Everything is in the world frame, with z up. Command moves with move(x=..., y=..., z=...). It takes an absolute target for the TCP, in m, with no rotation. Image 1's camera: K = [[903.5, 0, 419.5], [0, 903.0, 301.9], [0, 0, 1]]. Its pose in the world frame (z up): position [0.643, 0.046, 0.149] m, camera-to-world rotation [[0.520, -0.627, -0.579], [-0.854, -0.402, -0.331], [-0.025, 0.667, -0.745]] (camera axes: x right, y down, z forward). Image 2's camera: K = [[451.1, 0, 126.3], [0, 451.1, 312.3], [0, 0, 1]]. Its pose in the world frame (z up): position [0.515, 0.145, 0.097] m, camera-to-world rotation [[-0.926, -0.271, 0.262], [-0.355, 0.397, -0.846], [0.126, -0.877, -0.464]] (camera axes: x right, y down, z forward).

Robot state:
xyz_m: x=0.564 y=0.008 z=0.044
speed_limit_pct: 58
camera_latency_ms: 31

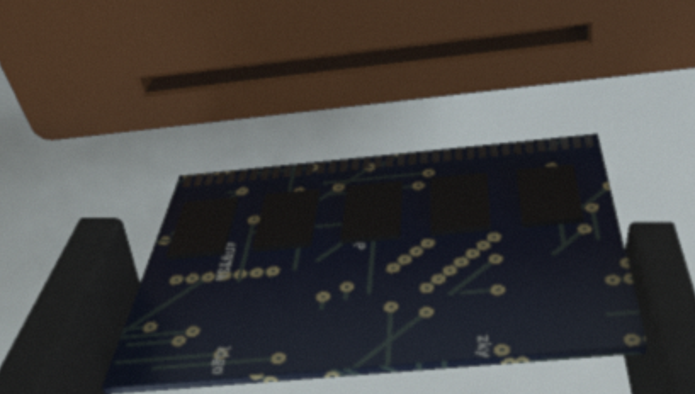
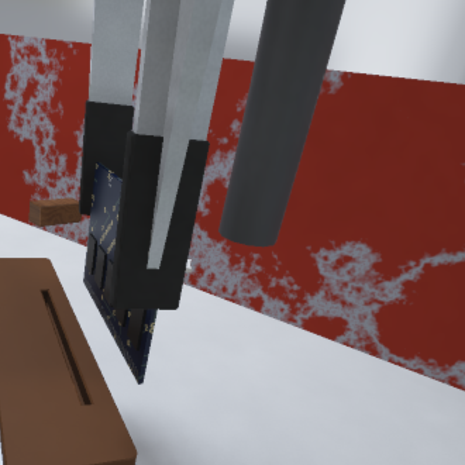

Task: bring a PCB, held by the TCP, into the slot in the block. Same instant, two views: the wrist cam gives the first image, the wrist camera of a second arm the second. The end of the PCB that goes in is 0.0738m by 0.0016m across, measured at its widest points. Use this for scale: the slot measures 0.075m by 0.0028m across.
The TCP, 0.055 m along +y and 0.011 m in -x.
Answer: move(x=0.553, y=0.063, z=0.044)
